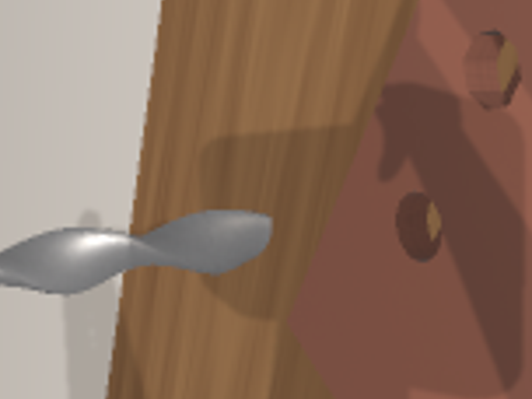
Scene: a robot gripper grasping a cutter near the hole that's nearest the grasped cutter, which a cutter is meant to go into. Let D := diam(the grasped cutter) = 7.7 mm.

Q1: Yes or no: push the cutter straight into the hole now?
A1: No. Tilt the cutter's rear end 3 deg up in the image, pivoting on its leading end. Shift the cutter 5 mm closer to the camera. Then push it straight in.
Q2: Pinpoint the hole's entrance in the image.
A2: [418, 226]
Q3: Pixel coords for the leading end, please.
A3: [259, 236]
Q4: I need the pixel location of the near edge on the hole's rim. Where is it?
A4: [441, 225]
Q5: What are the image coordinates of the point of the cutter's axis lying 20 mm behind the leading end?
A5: [112, 255]
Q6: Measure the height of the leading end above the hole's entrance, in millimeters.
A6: 19
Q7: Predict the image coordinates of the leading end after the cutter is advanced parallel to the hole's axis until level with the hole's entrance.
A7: [391, 227]
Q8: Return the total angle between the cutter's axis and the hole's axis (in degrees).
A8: 3
